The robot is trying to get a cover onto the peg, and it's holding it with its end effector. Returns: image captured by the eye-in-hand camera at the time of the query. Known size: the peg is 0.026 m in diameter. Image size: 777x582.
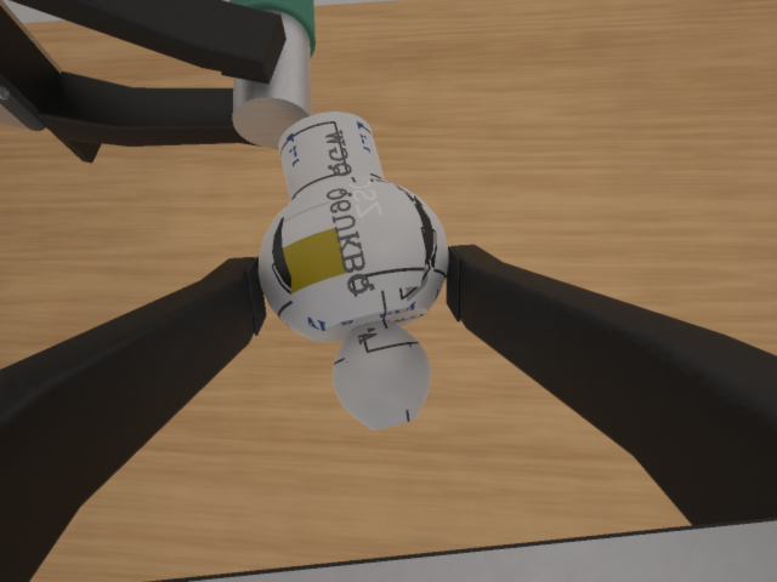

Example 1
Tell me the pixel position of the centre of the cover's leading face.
(325, 141)
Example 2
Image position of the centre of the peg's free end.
(273, 124)
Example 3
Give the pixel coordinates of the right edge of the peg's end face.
(312, 126)
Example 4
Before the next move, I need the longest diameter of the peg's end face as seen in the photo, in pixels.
80
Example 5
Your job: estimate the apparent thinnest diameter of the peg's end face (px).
50
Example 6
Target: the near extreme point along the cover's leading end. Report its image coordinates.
(328, 111)
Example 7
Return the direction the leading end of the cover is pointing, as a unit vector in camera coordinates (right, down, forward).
[-0.24, -0.94, 0.23]
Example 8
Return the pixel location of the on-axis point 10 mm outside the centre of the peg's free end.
(273, 150)
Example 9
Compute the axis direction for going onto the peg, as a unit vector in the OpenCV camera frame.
[-0.08, -0.95, 0.31]
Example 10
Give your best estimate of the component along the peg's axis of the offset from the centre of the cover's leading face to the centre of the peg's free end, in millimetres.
8.7
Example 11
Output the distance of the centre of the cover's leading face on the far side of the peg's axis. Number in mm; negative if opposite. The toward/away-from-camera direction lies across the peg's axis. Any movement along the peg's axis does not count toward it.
-4.0
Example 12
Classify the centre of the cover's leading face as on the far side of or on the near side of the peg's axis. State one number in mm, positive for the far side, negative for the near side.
-4.0
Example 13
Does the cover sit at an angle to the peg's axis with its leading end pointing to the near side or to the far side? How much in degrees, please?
3° to the near side
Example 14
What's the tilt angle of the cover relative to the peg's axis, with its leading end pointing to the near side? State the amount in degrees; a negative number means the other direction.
3
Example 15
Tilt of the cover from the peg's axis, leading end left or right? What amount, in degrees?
10° left
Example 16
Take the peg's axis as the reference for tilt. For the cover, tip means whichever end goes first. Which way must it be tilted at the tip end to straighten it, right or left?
right
